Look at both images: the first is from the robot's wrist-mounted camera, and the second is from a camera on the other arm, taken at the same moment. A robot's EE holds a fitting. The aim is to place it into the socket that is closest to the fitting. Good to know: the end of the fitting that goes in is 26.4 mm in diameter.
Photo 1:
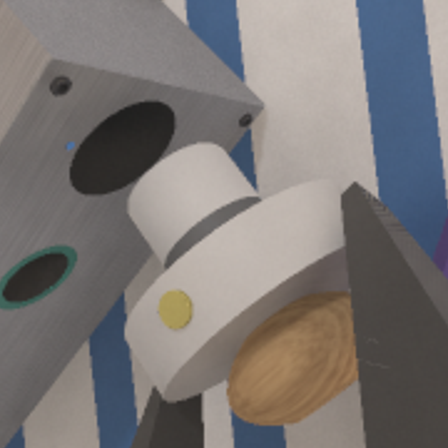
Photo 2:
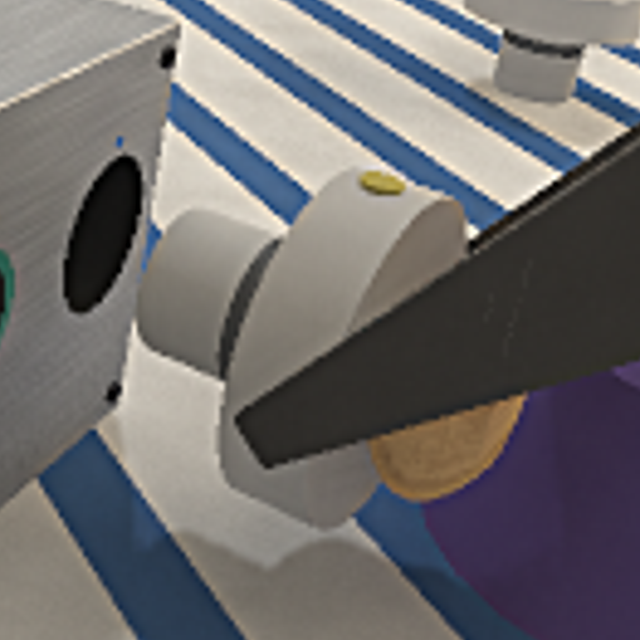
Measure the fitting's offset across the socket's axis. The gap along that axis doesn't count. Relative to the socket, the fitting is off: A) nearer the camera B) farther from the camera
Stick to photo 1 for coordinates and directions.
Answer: B

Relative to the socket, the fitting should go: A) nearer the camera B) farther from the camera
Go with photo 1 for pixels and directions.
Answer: A

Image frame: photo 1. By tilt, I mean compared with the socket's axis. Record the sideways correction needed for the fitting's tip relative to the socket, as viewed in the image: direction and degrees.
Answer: Left, 5°

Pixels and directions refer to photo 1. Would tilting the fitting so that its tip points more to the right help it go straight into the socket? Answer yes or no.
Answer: no

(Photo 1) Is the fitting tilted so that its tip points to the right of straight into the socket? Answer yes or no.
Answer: yes

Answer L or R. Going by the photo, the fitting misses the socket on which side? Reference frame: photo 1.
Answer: R

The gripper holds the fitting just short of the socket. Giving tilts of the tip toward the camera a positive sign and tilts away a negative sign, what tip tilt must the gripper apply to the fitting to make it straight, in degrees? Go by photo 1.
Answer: -3°
